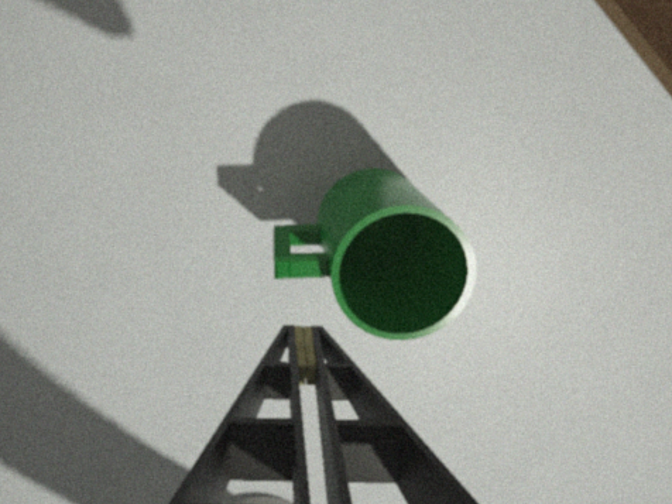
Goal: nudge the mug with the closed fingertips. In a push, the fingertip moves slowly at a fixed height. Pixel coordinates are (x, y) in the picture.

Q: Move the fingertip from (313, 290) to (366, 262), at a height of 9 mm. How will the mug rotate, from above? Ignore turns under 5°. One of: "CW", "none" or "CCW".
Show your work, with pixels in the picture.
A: In the picture, it goes mostly right.
The center of mass is at (372, 241). Projected to the push's height, it's at (363, 226).
The push's line passes below the center of mass.
Pushing right, below the center of mass, turns it counterclockwise.
Answer: CCW
